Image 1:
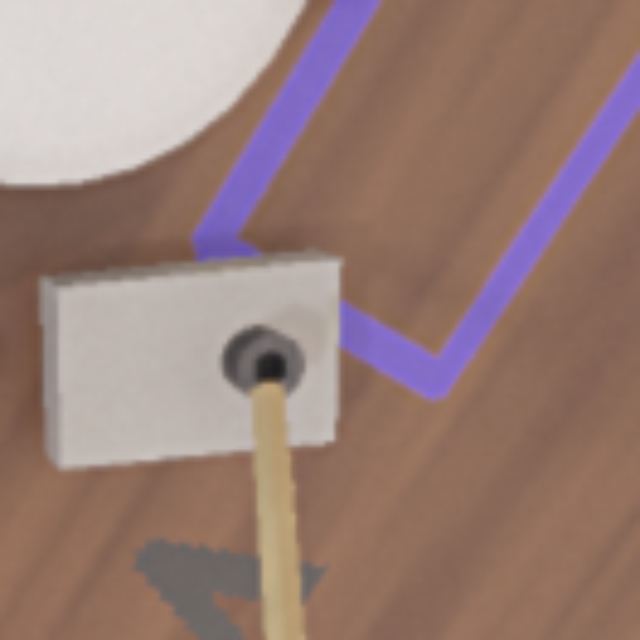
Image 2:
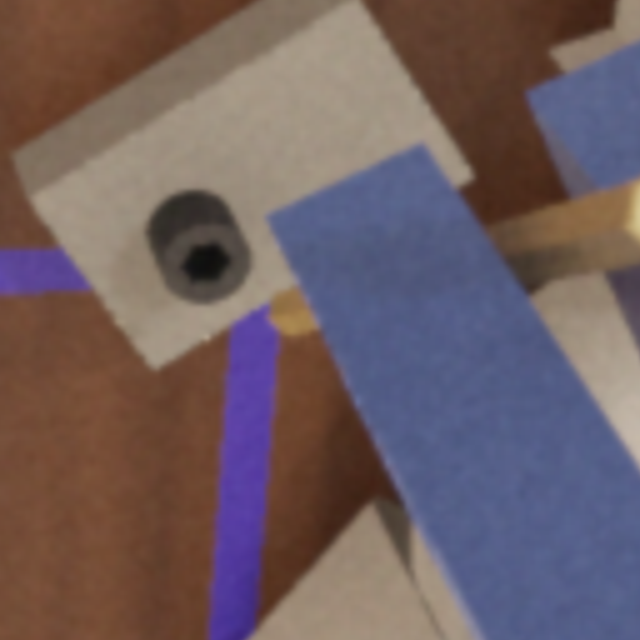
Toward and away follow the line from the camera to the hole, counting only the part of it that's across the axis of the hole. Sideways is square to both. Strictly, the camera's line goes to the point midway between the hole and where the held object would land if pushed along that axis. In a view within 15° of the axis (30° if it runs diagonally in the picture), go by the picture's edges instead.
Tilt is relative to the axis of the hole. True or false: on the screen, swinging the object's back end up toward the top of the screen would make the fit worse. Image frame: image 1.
False
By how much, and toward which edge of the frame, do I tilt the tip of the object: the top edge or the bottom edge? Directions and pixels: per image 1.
34° toward the bottom edge
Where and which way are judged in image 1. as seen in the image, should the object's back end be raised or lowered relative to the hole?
it should be raised.
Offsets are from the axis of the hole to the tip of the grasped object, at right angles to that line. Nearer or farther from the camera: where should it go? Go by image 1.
farther
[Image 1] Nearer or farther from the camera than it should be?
nearer
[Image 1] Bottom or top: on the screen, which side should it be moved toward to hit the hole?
top
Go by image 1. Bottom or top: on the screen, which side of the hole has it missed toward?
bottom
